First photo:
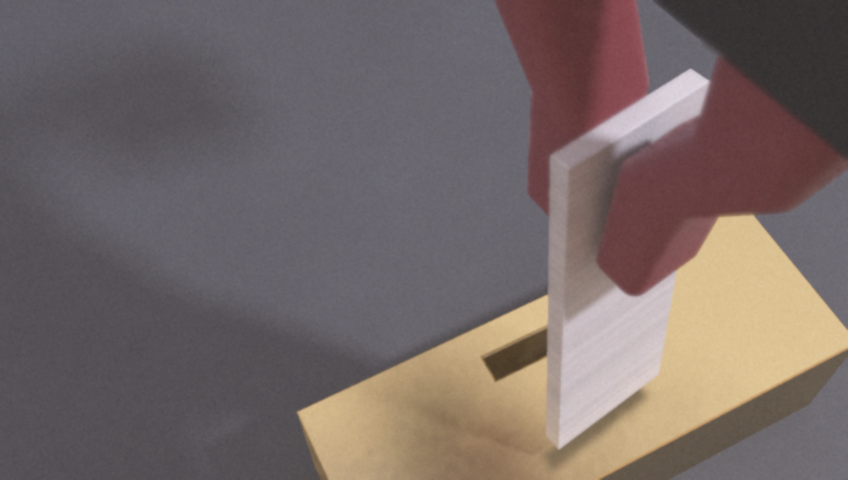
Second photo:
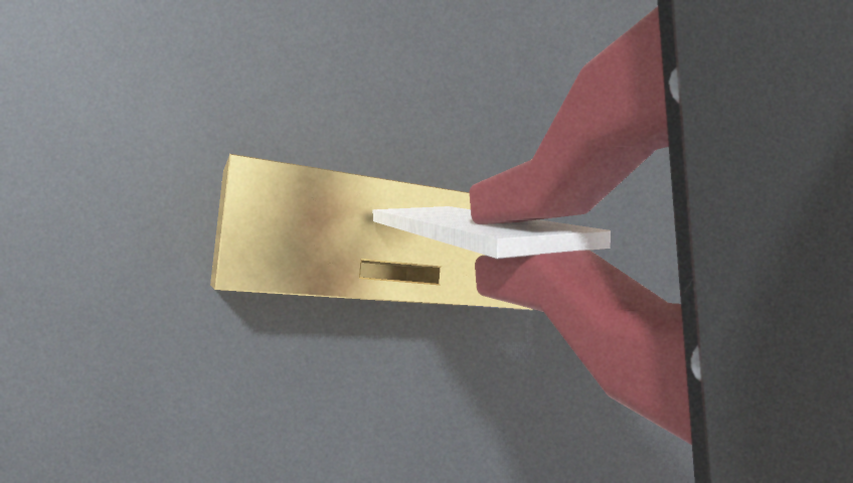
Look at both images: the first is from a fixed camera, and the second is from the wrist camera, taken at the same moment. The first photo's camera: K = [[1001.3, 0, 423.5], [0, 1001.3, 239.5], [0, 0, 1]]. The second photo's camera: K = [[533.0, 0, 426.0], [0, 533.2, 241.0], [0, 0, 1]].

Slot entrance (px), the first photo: (548, 339)
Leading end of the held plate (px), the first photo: (603, 405)
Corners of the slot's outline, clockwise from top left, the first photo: (483, 357), (598, 302), (612, 322), (496, 379)
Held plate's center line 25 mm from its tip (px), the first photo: (609, 337)
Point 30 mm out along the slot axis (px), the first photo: (562, 272)
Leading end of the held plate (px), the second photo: (411, 213)
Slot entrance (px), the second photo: (402, 272)
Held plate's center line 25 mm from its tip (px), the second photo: (441, 219)
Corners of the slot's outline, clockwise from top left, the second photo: (362, 260), (440, 267), (439, 283), (360, 277)
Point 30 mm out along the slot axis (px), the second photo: (438, 274)
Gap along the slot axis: 5.6 mm
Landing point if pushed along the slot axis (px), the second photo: (405, 214)
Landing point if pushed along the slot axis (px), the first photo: (599, 415)
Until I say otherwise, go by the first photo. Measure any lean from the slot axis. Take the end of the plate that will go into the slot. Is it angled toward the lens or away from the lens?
Toward the lens
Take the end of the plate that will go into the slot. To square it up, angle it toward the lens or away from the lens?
Away from the lens
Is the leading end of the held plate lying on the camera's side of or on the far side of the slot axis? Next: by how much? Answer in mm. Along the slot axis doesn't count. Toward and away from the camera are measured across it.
Camera's side, 13.9 mm
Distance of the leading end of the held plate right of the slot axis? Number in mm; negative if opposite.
+14.7
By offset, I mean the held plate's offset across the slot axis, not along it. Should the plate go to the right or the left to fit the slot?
It should go to the left.
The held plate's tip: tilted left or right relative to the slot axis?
Right
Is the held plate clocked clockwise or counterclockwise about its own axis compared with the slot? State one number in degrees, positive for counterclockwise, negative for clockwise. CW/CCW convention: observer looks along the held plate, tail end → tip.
+10
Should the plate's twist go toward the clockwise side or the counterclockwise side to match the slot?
clockwise
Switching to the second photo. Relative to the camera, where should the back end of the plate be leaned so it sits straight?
Away from the camera
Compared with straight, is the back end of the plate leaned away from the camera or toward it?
Toward the camera
